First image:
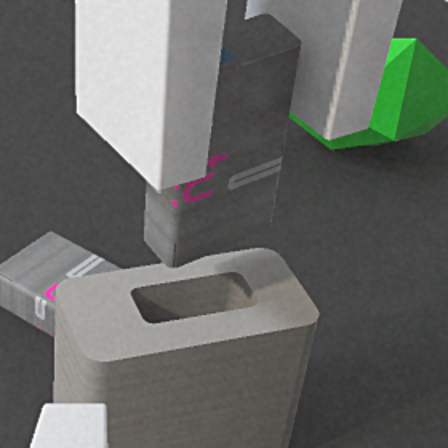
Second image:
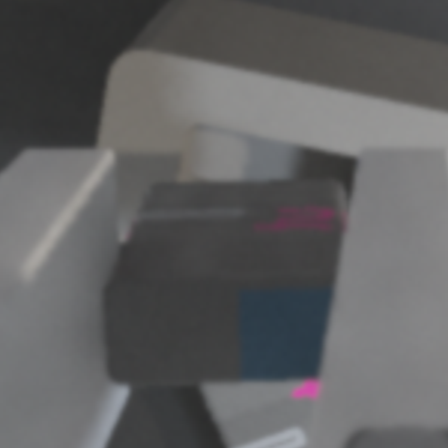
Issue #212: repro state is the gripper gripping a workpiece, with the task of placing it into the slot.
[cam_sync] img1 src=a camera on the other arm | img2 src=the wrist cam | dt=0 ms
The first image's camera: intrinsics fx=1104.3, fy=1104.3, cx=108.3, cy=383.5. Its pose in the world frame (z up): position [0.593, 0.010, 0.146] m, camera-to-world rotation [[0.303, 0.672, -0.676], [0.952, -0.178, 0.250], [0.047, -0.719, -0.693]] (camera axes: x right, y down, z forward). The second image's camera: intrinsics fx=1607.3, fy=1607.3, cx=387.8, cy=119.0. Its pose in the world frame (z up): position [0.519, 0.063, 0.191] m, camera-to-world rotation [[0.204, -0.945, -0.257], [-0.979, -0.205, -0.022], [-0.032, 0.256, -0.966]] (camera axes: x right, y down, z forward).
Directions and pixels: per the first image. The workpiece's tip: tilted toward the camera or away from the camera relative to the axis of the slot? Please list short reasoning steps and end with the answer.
Tip at (207, 234)
30 mm back along its center line: (225, 67)
If it were straight, that would be at (231, 54)
The difference has a component of 12.5 px toward the camera
At about 3.54 px/mm, that's 12.5 / 3.54 = 3.5 mm
Its rear end leans asin(3.5 / 30) = 7° that way, so its tip points away from the camera
Final answer: away

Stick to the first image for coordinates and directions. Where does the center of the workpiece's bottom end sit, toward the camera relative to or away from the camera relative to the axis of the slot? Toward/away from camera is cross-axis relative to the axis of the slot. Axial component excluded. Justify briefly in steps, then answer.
The first image: tip at (207, 234), slot at (194, 297)
The second image: tip at (245, 223), slot at (272, 182)
Let g be the gap along the axis, d the offset away from the first image's camera, and s the offset to the right in the first image
s ≈ 0.8 mm
In the first image it looks 9.9 mm out along the axis: 0.78 g + 0.63 d = 9.9
In the second image it looks 4.5 mm out along the axis: 0.31 g + 0.9 d - 0.3 s = 4.5
Solving: g = 11.7 mm, d = 1.2 mm
Final answer: away

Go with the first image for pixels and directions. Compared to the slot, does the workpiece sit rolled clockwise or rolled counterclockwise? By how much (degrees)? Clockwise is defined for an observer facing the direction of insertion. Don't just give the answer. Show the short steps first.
Across its tip, its midline runs from (154, 254) to (257, 213)
Matched to the slot, that would run from (149, 246) to (264, 222)
So it's rolled about 13° counterclockwise
Final answer: counterclockwise, 13°

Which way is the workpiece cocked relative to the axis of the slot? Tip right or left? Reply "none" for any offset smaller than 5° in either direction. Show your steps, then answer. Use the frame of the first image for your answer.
Tip at (207, 234)
30 mm back along its center line: (225, 67)
If it were straight, that would be at (231, 54)
The difference has a component of 4.2 px left
At about 7.43 px/mm, that's 4.2 / 7.43 = 0.6 mm
Its rear end leans asin(0.6 / 30) = 1° that way, so its tip points right
Final answer: none

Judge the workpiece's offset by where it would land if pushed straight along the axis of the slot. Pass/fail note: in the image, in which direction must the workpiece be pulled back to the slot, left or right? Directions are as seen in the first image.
Left

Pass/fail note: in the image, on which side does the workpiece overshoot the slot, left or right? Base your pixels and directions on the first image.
Right
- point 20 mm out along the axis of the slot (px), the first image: (207, 193)
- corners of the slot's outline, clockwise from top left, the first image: (127, 289), (239, 270), (261, 305), (146, 325)
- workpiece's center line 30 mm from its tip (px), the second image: (233, 316)
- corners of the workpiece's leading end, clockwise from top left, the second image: (144, 182), (344, 177), (345, 264), (147, 270)
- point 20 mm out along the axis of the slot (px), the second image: (249, 247)
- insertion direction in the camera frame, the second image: [0.03, -0.26, 0.97]
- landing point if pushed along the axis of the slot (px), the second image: (259, 187)
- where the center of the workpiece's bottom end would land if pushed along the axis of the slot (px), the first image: (199, 292)
